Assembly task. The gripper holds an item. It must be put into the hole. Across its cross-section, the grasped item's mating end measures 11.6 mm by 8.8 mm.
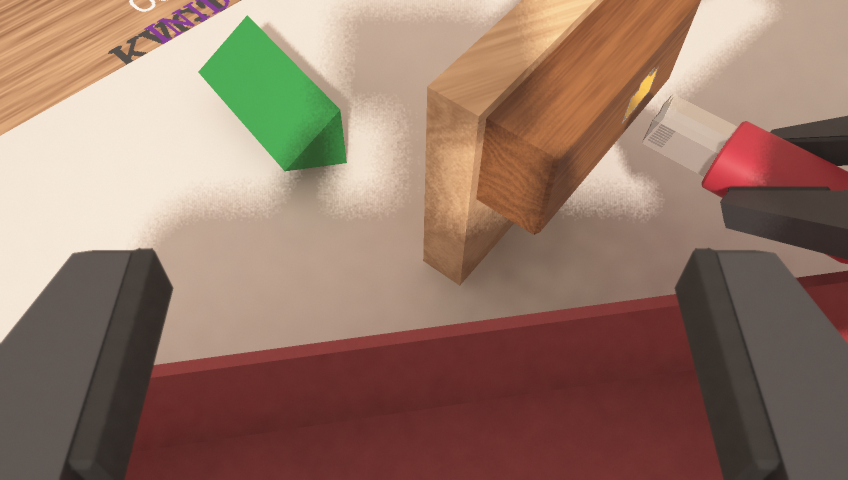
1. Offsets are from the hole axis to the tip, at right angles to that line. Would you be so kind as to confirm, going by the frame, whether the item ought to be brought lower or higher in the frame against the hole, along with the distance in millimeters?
Higher, 2.8 mm
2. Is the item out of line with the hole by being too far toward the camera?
Yes
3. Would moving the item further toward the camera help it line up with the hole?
No
